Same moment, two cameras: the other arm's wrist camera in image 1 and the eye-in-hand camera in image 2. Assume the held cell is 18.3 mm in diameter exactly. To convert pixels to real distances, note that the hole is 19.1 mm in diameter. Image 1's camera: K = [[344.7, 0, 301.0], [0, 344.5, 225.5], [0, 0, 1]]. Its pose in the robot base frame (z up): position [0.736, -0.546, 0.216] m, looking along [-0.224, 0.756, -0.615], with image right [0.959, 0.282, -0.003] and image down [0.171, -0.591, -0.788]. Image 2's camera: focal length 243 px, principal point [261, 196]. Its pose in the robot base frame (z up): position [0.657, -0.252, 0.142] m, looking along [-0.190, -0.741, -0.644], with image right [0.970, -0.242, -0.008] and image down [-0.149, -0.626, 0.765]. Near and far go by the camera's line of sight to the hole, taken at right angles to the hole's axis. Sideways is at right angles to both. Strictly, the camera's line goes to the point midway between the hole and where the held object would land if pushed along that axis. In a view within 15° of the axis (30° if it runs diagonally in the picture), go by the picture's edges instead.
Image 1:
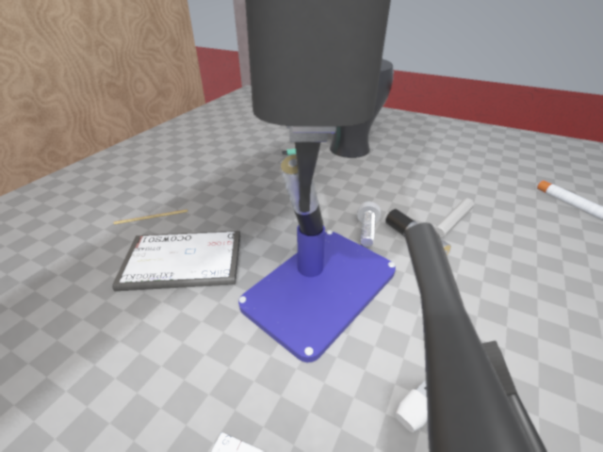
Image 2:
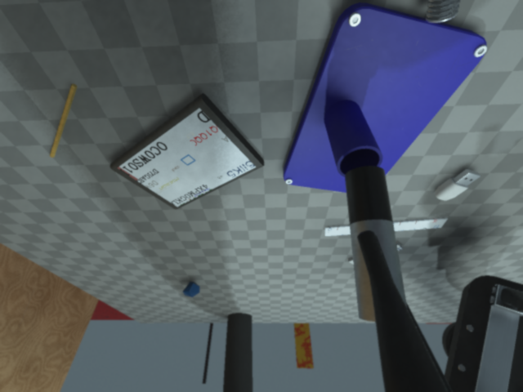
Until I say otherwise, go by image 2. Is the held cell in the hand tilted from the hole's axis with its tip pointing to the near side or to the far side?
near side

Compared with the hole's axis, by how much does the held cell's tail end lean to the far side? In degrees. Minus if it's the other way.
16

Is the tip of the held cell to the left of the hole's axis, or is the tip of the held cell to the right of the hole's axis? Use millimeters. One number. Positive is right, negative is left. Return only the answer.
0

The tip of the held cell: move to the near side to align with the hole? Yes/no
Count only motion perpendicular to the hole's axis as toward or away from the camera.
yes

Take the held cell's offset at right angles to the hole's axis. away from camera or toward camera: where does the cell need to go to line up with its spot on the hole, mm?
toward camera, 3 mm
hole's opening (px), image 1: [311, 228]
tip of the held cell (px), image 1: [311, 225]
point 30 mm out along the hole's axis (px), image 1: [311, 195]
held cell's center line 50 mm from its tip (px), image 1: [298, 180]
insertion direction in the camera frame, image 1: [0.00, 0.79, 0.62]
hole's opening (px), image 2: [359, 163]
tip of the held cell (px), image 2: [364, 173]
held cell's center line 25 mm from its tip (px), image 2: [370, 223]
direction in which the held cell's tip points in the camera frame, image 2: [0.03, -0.94, 0.35]
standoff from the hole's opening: 5 mm
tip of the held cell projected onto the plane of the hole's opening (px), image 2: [361, 166]
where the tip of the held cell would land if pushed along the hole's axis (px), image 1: [311, 230]

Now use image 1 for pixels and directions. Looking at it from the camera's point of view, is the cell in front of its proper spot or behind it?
front

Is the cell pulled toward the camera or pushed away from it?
pulled
